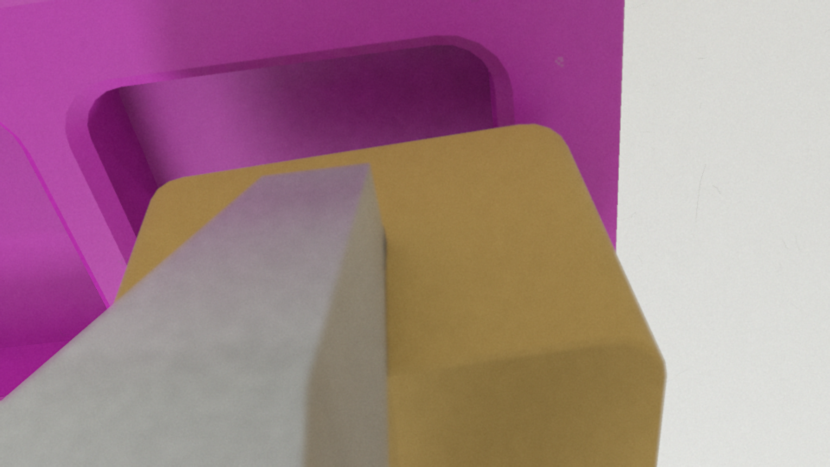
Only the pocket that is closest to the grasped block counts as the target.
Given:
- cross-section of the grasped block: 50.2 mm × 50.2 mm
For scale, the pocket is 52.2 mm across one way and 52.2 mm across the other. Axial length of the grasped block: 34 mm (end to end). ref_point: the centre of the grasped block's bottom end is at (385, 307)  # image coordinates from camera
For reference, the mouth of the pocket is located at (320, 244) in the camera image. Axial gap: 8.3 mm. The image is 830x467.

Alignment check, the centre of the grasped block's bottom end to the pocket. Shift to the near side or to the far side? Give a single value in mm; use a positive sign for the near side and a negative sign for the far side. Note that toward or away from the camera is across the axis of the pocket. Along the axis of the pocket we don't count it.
3.2
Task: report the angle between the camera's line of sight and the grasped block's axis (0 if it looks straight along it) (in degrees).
43
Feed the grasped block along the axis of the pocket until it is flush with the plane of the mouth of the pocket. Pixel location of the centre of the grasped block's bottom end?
(387, 267)
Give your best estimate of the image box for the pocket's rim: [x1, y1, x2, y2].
[63, 44, 516, 386]
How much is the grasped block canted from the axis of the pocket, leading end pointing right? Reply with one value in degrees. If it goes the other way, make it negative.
-4
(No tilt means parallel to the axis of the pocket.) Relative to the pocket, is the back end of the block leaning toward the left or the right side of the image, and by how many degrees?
Toward the right side, 4 degrees
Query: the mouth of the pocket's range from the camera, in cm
10.5 cm
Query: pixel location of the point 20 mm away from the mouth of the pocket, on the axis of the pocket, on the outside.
(304, 348)
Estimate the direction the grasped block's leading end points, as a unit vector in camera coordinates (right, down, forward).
[-0.07, -0.61, 0.79]
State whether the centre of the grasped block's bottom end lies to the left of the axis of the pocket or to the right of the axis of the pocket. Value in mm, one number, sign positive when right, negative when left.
9.7
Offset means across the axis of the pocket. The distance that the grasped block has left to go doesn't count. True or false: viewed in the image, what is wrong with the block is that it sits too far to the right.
True
